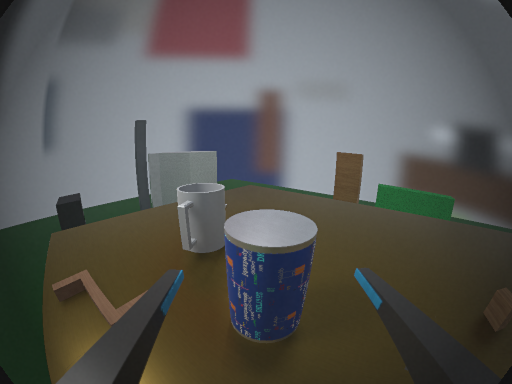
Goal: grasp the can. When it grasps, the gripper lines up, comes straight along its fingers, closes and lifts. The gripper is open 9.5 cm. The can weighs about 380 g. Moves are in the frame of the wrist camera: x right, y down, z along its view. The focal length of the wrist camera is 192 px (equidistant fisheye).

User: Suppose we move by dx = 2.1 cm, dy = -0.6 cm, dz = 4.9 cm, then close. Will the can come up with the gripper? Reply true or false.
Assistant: false

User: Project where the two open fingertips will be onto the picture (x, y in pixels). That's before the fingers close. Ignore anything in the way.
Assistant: (232, 242) and (350, 240)

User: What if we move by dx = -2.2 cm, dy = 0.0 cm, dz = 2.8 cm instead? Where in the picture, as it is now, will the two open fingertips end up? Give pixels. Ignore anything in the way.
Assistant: (169, 255) and (307, 259)

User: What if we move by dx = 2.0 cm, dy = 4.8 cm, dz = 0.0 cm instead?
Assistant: (225, 341) and (367, 328)
